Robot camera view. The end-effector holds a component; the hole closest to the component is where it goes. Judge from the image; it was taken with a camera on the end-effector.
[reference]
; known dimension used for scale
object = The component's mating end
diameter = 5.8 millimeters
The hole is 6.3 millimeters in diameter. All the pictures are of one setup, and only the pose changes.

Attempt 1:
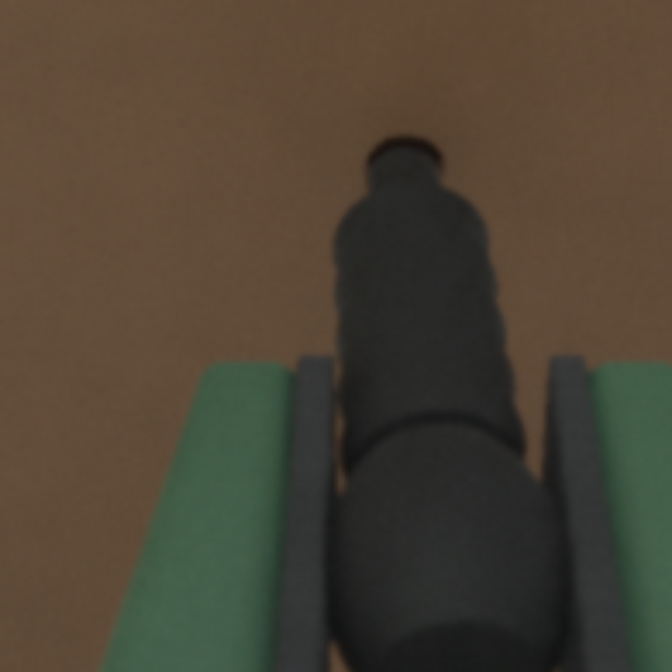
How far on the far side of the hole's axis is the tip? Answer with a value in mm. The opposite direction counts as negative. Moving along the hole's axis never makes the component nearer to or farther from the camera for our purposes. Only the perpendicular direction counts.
0.0

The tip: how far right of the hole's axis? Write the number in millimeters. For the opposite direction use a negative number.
-0.2

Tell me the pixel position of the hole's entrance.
[405, 169]

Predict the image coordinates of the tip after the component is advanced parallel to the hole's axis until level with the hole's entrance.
[402, 169]

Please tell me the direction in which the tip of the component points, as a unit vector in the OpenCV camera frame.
[-0.05, -0.43, 0.90]

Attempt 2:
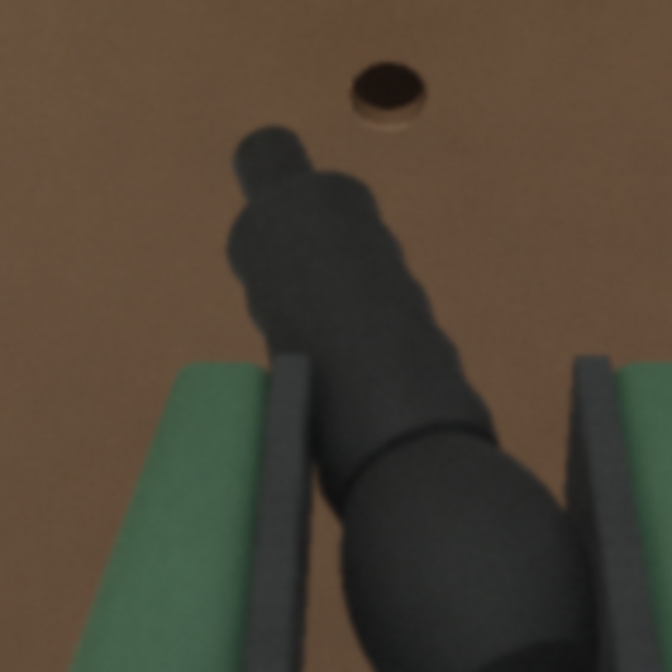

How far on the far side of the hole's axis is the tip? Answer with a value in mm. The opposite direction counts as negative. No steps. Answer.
1.7

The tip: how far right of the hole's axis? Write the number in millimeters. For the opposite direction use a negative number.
-9.5

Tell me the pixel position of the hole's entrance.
[388, 96]

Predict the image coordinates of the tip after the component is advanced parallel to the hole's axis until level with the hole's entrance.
[272, 107]

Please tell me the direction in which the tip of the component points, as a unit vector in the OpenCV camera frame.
[-0.34, -0.51, 0.79]

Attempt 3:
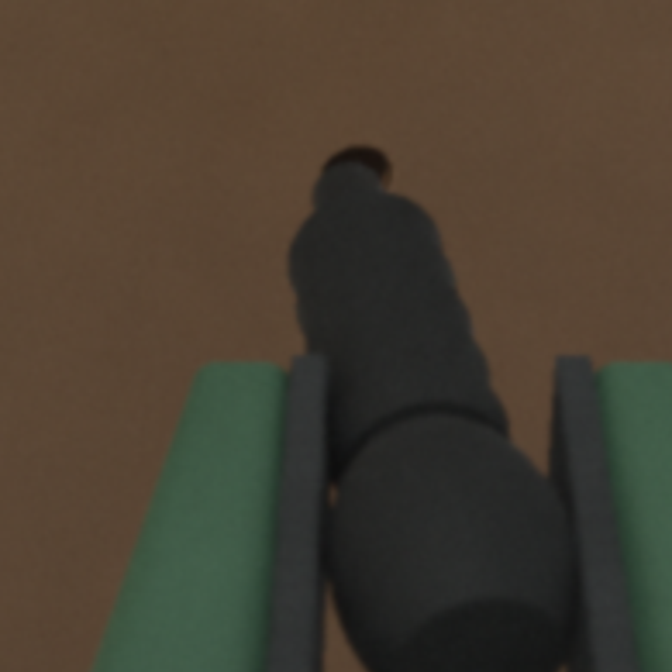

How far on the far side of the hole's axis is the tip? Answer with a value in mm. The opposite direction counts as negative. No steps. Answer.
-3.7

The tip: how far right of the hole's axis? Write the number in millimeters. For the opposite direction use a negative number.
-1.2

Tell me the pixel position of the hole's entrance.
[356, 179]

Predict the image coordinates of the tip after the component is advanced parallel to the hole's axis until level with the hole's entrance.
[332, 148]

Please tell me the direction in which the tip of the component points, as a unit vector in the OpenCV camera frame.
[-0.17, -0.38, 0.91]

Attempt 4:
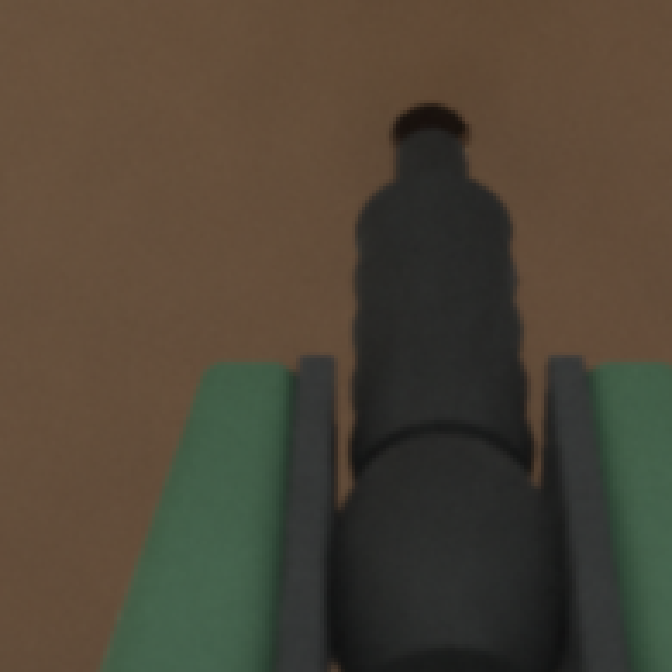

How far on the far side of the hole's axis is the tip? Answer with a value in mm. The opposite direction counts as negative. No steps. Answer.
0.0

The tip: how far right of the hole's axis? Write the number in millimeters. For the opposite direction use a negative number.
0.0

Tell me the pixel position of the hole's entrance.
[430, 137]

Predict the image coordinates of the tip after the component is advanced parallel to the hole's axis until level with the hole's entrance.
[430, 137]

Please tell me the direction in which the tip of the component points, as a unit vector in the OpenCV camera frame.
[0.00, -0.49, 0.87]

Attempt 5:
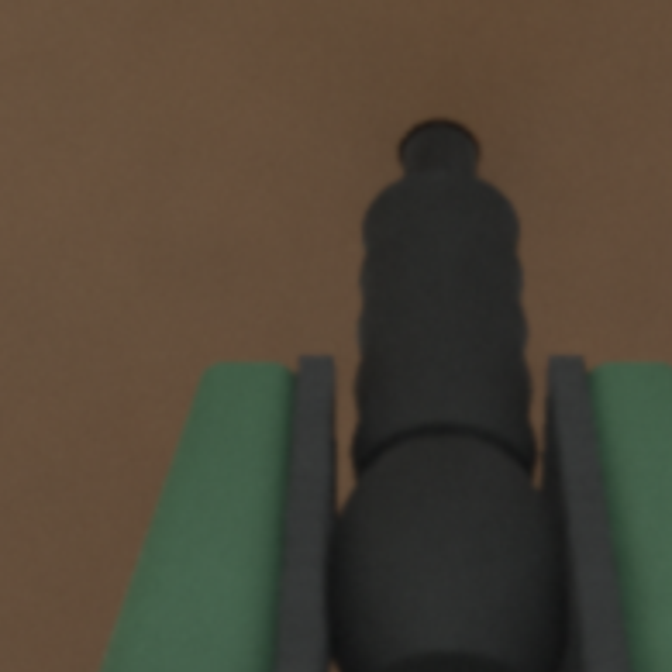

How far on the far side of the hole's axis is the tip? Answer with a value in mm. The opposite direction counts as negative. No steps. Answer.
0.0

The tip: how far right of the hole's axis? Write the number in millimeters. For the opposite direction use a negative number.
0.0

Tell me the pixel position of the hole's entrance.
[439, 153]

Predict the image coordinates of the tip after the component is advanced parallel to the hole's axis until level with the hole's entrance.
[439, 153]

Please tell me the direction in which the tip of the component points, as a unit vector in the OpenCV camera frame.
[0.02, -0.50, 0.87]

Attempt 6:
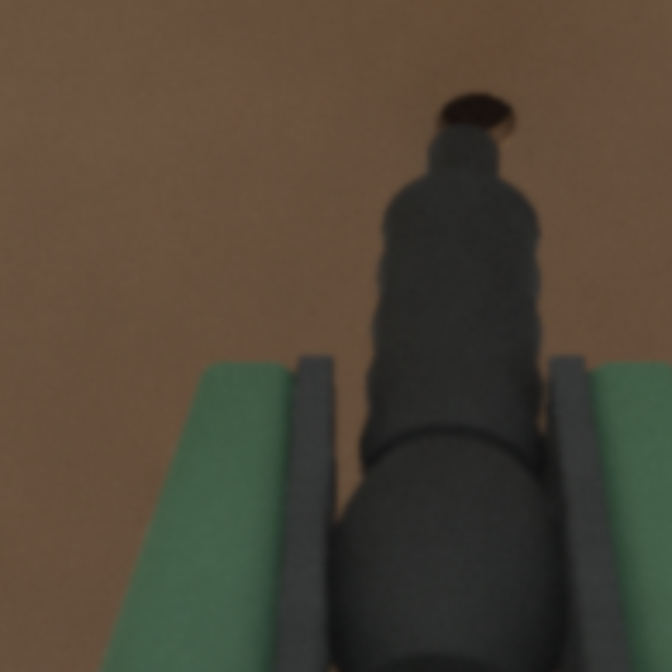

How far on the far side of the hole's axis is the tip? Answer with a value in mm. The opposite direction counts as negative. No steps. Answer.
0.3

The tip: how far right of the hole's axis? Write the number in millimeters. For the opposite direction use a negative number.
-1.2

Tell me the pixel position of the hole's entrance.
[476, 124]

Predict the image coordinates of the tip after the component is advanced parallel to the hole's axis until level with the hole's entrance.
[462, 128]

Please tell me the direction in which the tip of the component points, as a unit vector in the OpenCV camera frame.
[0.06, -0.50, 0.86]

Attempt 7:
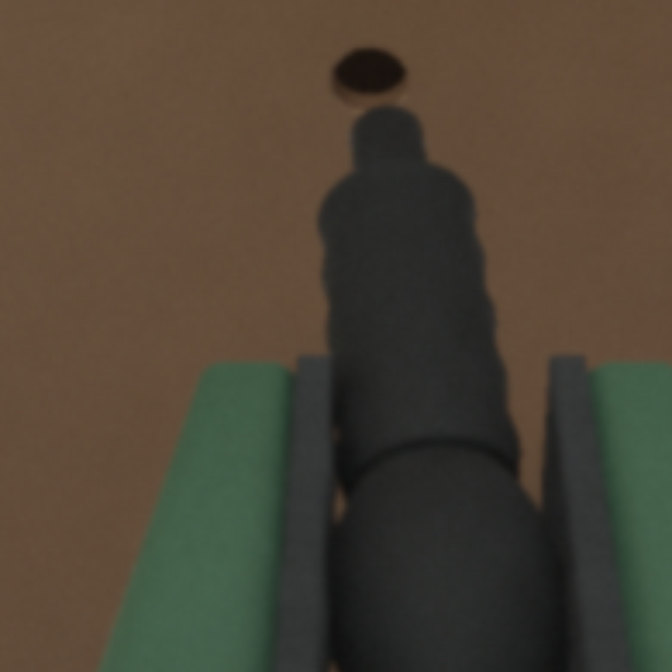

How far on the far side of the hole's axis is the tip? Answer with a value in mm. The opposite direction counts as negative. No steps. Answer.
0.0

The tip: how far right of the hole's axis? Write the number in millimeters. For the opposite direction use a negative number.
1.3

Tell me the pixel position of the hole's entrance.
[369, 81]

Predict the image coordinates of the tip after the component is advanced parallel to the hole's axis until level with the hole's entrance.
[386, 81]

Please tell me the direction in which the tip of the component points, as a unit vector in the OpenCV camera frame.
[-0.09, -0.57, 0.82]
